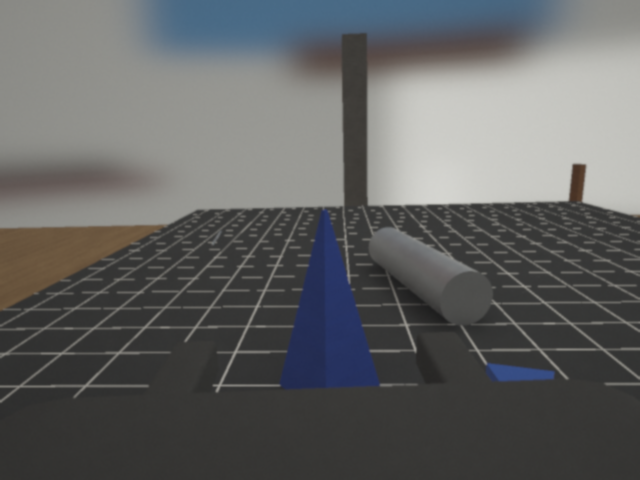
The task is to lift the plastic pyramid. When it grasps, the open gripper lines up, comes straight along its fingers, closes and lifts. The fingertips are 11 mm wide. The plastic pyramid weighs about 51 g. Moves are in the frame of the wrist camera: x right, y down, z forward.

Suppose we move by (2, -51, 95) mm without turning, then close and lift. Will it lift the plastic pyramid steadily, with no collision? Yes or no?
No

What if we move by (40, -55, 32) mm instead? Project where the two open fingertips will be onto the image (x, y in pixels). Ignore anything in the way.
(352, 178) and (508, 173)

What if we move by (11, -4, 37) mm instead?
(270, 319) and (422, 313)

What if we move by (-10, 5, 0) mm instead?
(180, 374) and (379, 367)

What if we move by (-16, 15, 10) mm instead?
(172, 398) and (355, 391)

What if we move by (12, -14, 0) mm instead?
(259, 306) and (457, 299)

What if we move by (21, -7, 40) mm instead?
(300, 310) and (449, 304)

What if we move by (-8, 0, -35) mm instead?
(137, 405) and (417, 394)
